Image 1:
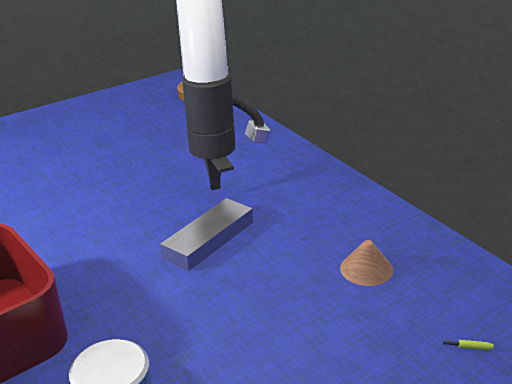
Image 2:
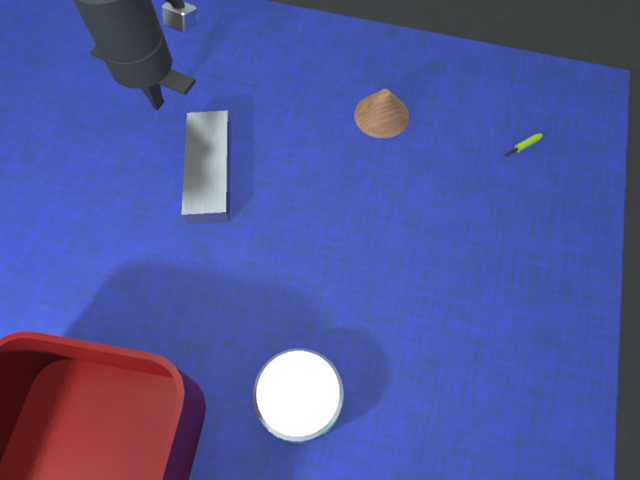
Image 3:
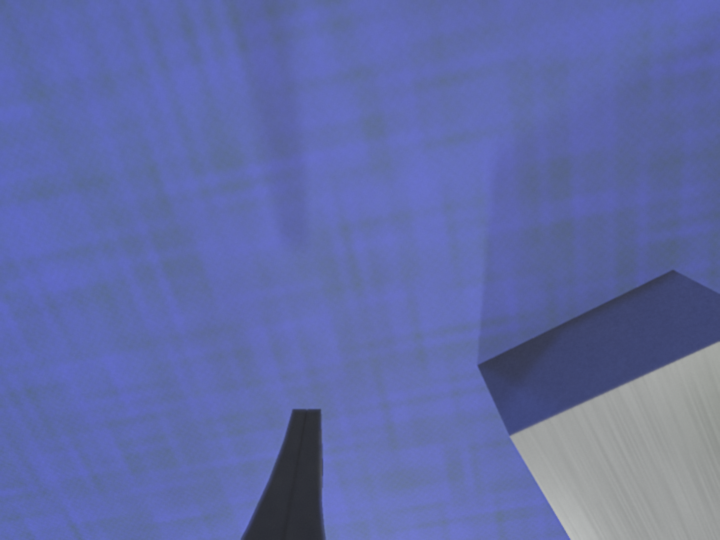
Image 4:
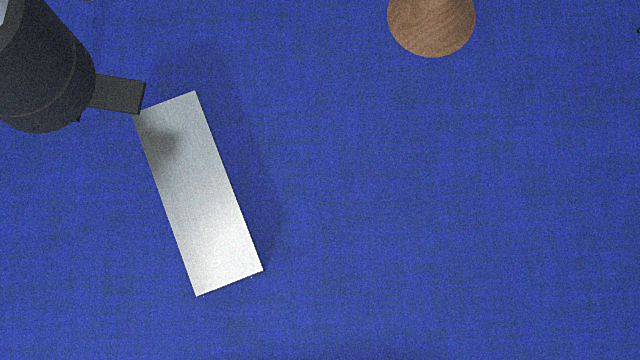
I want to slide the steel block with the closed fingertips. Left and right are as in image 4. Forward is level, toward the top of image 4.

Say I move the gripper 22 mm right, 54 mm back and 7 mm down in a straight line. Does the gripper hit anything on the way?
No
